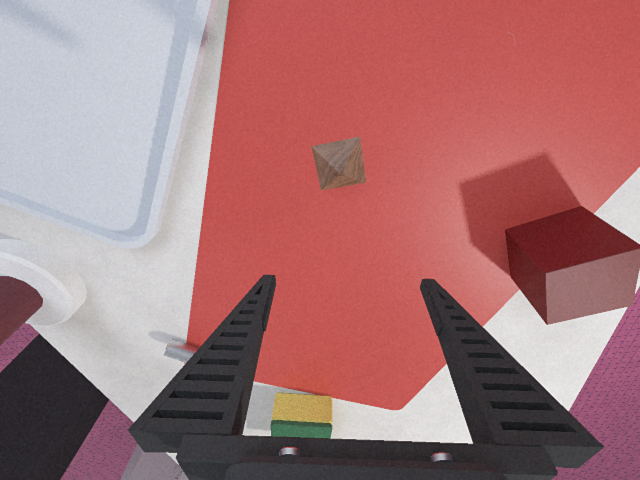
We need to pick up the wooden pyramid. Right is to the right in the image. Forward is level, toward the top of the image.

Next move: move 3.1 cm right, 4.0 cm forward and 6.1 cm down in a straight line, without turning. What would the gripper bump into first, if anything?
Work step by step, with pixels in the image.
Path of the gripper's tip: [347, 281] to [404, 148]
Height above the table: 10.7 cm to 4.5 cm
Nothing is in the way.
Answer: Nothing
